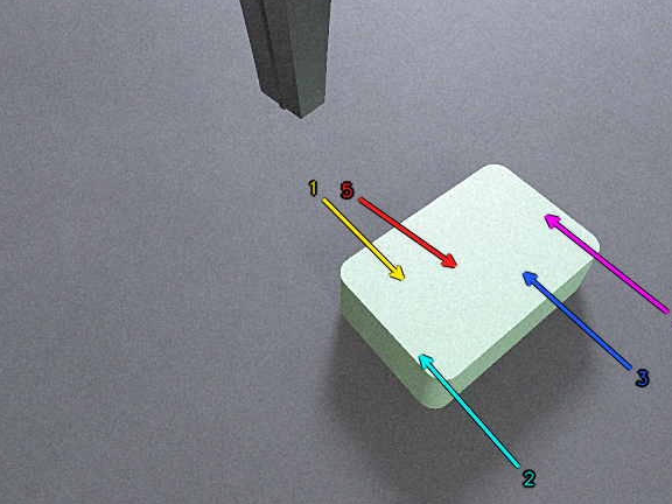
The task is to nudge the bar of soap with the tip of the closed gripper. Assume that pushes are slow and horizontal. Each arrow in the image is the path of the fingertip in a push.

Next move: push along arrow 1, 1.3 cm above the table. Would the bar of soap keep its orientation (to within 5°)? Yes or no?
No
